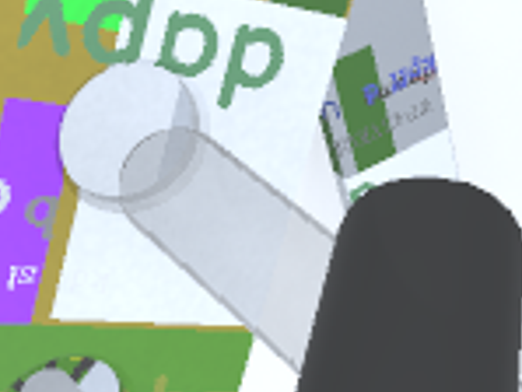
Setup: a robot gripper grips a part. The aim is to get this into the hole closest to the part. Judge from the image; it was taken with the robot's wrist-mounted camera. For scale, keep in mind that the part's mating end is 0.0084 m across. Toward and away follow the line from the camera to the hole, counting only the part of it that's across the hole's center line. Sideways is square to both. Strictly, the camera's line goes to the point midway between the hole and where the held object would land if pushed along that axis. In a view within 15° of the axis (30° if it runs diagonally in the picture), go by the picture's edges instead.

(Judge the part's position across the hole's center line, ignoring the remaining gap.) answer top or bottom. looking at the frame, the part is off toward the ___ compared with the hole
bottom

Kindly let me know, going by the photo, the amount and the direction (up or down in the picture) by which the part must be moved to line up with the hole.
Up, 1 mm

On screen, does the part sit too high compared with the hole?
No

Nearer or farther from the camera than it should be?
farther
